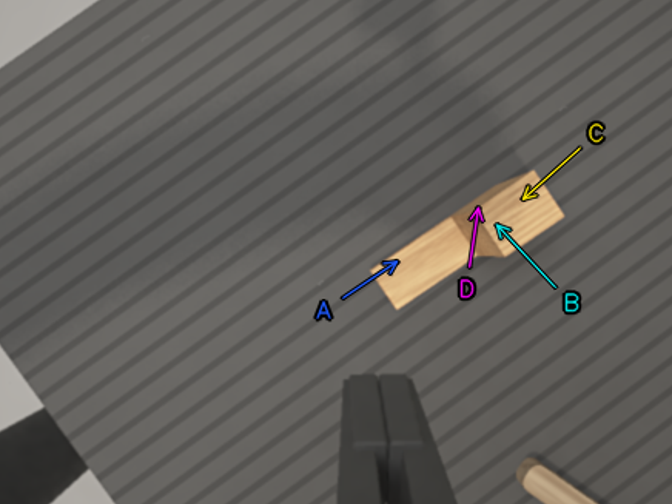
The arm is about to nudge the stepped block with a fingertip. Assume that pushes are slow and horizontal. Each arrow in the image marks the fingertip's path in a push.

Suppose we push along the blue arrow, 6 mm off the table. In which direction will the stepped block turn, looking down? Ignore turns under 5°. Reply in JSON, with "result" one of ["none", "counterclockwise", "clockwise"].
{"result": "none"}
